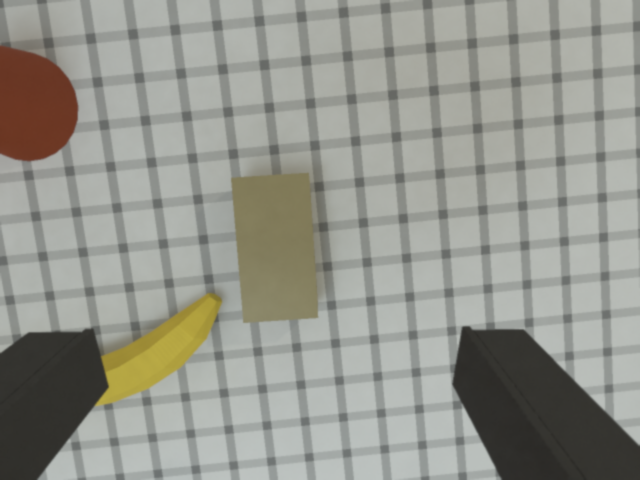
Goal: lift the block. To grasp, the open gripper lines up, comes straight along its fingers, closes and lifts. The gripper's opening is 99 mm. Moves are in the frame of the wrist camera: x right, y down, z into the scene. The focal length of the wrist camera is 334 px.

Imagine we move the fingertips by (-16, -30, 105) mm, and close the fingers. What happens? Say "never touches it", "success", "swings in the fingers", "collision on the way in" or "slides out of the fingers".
success

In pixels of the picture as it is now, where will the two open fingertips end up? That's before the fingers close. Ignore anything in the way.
(190, 245) and (357, 244)

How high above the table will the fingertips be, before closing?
11 mm
